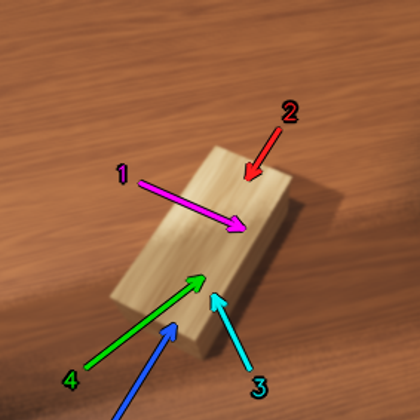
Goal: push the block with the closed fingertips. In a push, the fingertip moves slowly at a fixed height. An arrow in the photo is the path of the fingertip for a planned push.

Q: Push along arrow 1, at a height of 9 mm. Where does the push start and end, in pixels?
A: From [140, 183] to [242, 228]

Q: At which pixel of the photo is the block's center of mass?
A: [209, 250]

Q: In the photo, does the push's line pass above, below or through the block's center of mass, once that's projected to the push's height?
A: Above it

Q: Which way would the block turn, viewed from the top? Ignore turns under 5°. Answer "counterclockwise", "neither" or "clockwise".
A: clockwise
